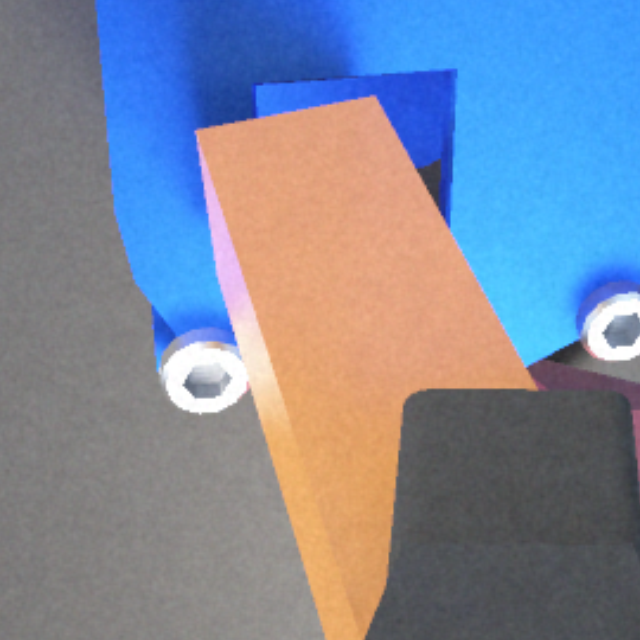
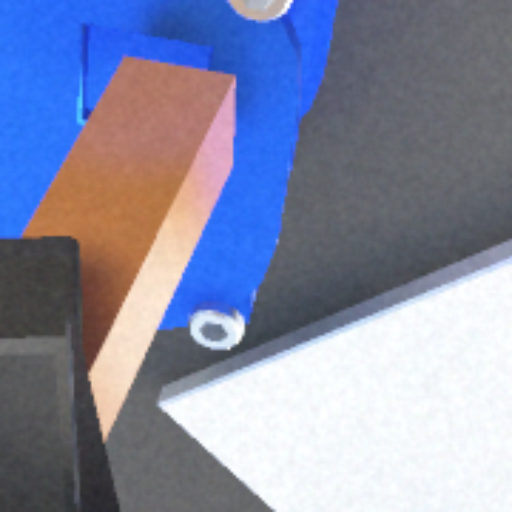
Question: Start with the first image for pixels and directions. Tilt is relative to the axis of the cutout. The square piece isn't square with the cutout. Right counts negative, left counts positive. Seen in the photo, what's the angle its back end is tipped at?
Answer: -4.2°

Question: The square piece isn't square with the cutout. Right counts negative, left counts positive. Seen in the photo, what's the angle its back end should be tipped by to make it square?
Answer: 4.2°

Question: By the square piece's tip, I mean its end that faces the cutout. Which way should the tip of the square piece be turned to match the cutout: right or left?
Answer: Right

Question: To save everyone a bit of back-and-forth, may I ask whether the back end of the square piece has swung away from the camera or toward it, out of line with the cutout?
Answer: Away

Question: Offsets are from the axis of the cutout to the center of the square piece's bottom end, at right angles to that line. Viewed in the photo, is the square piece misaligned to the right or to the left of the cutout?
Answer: Left

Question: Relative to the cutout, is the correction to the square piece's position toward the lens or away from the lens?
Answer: Away from the lens

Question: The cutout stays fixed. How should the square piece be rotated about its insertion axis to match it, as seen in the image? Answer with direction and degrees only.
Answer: clockwise 4.7 degrees

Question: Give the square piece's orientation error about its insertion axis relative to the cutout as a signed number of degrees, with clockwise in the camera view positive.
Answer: -4.7°

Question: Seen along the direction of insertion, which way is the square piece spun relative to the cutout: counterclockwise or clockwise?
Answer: It's spun counterclockwise.
